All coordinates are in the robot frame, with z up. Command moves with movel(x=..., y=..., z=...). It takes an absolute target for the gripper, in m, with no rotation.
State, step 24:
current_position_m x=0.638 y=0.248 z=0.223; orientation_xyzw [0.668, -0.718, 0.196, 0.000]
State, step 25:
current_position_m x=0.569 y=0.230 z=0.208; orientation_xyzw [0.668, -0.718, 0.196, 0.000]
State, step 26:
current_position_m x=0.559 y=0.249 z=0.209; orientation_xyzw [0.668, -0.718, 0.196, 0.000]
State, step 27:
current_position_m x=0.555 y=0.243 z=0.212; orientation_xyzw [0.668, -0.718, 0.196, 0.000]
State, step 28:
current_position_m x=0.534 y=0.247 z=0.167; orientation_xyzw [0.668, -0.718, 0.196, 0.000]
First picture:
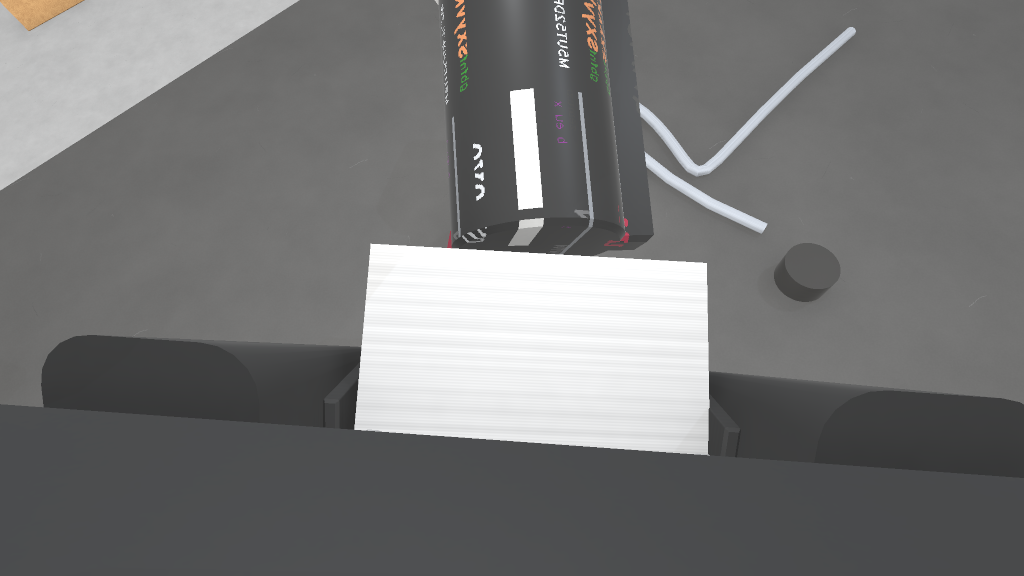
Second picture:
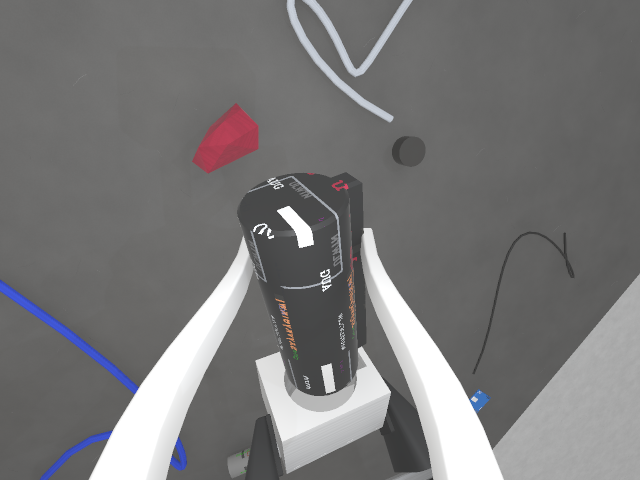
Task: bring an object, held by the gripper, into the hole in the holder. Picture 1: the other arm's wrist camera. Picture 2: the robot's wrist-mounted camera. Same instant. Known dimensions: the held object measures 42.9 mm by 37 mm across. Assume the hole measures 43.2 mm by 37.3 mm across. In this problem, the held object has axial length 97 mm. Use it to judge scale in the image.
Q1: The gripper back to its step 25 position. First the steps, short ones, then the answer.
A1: Now at x=0.534 y=0.247 z=0.167
Move by x=0.035 y=-0.017 z=0.041
x: 0.534 + 0.035 = 0.569
y: 0.247 - 0.017 = 0.230
z: 0.167 + 0.041 = 0.208
So: movel(x=0.569, y=0.230, z=0.208)
